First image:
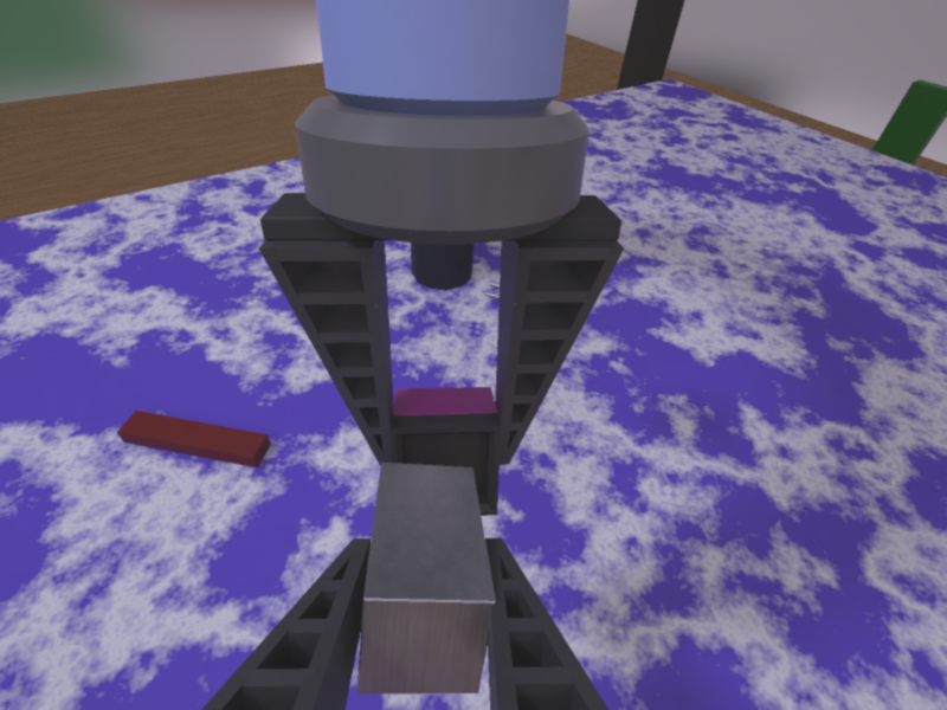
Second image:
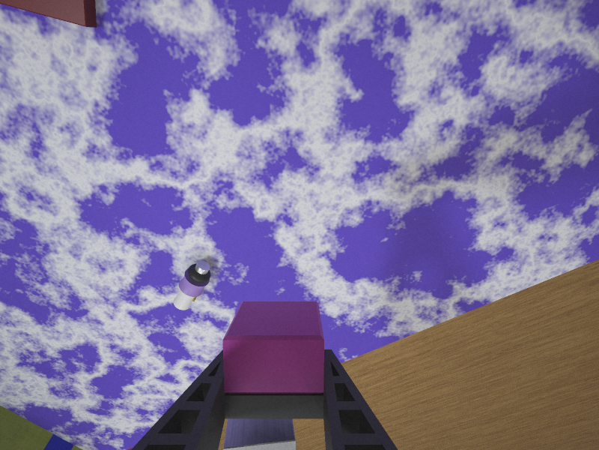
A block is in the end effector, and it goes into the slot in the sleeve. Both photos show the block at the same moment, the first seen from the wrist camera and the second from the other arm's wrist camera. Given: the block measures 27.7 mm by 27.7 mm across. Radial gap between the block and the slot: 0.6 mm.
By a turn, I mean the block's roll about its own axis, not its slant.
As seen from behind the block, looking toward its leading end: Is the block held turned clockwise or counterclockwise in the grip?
Clockwise

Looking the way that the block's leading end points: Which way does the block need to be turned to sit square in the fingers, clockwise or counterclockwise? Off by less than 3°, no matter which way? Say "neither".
Counterclockwise

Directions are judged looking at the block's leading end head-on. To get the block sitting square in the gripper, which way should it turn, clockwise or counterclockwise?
Clockwise

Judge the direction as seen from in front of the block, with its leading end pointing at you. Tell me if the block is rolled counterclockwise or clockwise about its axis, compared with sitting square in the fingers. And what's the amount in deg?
7° counterclockwise
